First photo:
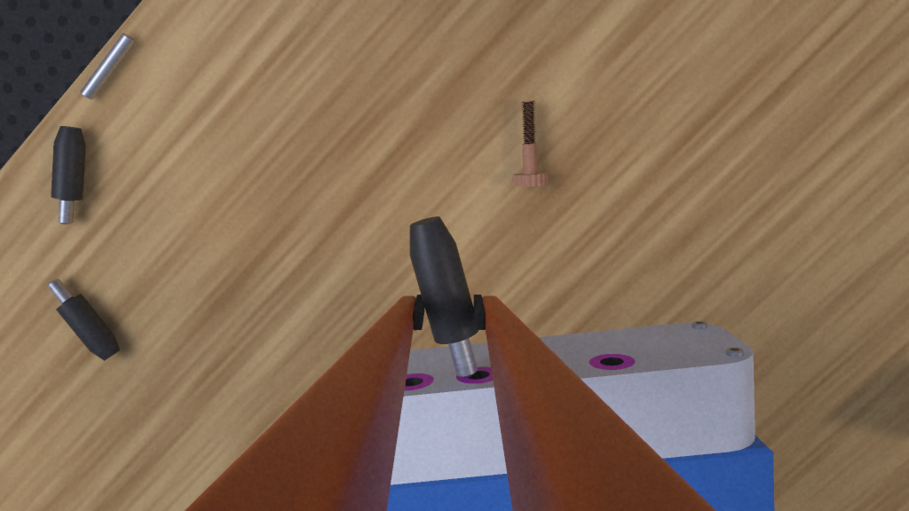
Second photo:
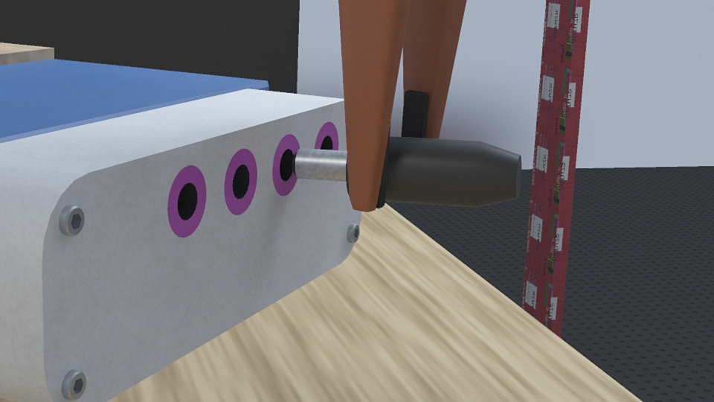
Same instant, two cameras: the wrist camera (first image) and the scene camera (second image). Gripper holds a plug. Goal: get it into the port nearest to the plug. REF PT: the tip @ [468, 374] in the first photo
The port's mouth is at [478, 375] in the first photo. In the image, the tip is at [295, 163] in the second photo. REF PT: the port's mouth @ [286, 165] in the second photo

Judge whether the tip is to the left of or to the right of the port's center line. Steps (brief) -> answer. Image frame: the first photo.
Tip at [468, 374], port at [478, 375]
Gap along the axis ≈ 0.5 mm
Pushed straight in, it lands at [468, 376]
Its miss has a component of 10.0 px to the left
Scale that way ≈ 3.99 px/mm
Offset = 10.0 / 3.99 = 2.5 mm
Final answer: left

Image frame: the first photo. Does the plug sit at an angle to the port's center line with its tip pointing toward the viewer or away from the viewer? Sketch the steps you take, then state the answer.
If it were straight, the plug would be seen about 69° from end-on
It's seen about 67° from end-on
Its back end leans 69 - 67 = 2° toward the viewer, so its tip points away from the viewer
Final answer: away

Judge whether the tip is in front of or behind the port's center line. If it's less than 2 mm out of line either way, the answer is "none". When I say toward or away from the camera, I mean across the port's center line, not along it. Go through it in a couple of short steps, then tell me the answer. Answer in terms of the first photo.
The first photo: tip at [468, 374], port at [478, 375]
The second photo: tip at [295, 163], port at [286, 165]
Let g be the gap along the axis, d the offset away from the first photo's camera, and s the offset to the right in the first photo
s ≈ -2.5 mm
In the first photo it looks 0.4 mm out along the axis: 0.93 g + 0.36 d = 0.4
In the second photo it looks -0.5 mm across the axis (down is positive): 0.97 d + 0.22 s = -0.5
Solving: g = 0.4 mm, d = 0.1 mm
Final answer: none

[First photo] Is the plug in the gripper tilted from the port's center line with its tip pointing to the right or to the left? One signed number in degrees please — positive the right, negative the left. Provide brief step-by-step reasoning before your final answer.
Tip at [468, 374]
30 mm back along its center line: [436, 262]
If it were straight, that would be at [455, 257]
The difference has a component of 19.3 px to the left
At about 4.13 px/mm, that's 19.3 / 4.13 = 4.7 mm
Its back end leans asin(4.7 / 30) = 9° that way, so its tip points to the right
Final answer: 9
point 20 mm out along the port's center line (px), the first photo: [470, 298]
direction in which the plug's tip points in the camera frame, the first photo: [0.26, 0.94, 0.21]
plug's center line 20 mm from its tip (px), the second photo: [403, 169]
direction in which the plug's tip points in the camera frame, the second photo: [-0.97, -0.07, 0.24]
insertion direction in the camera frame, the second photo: [-0.92, -0.13, 0.38]
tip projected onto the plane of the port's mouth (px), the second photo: [293, 163]

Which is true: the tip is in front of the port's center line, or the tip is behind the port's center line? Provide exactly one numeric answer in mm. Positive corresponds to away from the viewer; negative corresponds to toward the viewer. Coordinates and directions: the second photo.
2.5

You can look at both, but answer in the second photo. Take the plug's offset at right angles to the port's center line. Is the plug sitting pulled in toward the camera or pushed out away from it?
Pushed out away from the camera, 2.5 mm.
